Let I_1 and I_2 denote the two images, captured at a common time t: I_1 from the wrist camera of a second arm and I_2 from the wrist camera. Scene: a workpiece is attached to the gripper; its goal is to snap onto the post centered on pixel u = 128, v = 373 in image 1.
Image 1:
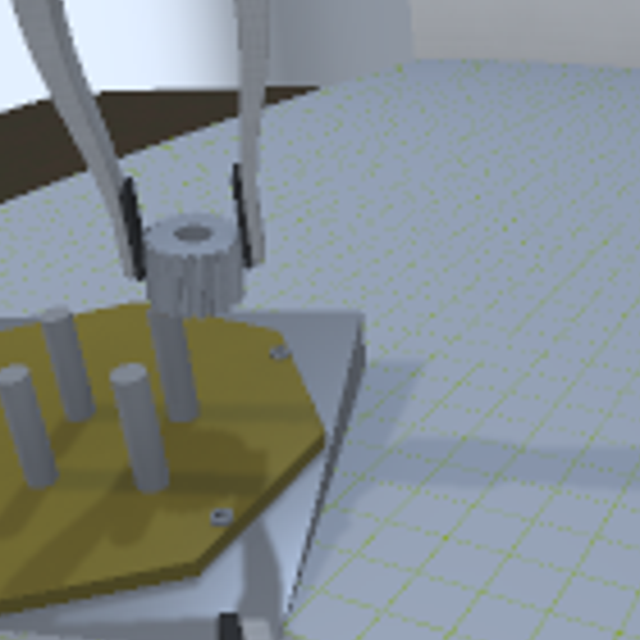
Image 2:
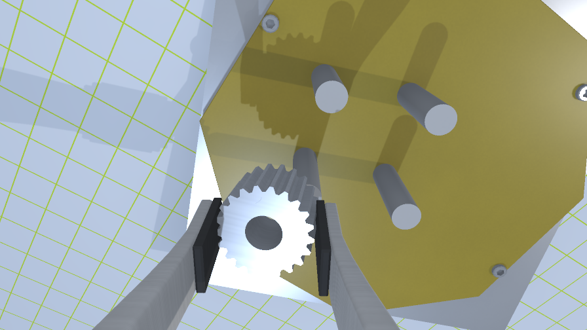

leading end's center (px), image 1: (196, 293)
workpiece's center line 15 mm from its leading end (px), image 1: (193, 244)
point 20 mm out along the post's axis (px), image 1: (112, 302)
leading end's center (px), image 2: (275, 204)
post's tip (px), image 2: (331, 97)
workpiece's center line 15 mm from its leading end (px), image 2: (266, 227)
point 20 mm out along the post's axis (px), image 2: (338, 115)
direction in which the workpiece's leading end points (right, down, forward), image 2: [0.13, -0.30, 0.94]
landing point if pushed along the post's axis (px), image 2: (276, 199)
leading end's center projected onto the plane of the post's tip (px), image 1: (198, 305)
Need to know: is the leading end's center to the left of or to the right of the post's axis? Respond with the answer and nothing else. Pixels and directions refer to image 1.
right
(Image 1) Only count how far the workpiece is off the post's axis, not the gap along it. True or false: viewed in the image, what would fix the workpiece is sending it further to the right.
False
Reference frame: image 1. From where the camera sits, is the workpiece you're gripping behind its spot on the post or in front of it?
Behind
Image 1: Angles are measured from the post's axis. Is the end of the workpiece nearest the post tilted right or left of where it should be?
left
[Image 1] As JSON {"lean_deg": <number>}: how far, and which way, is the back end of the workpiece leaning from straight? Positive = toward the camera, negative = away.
{"lean_deg": 5}
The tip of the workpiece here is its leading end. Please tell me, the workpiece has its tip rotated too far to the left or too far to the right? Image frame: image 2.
Too far to the right.
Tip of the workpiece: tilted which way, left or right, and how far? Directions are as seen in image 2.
7° to the right
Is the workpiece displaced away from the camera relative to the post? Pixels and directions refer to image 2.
Yes
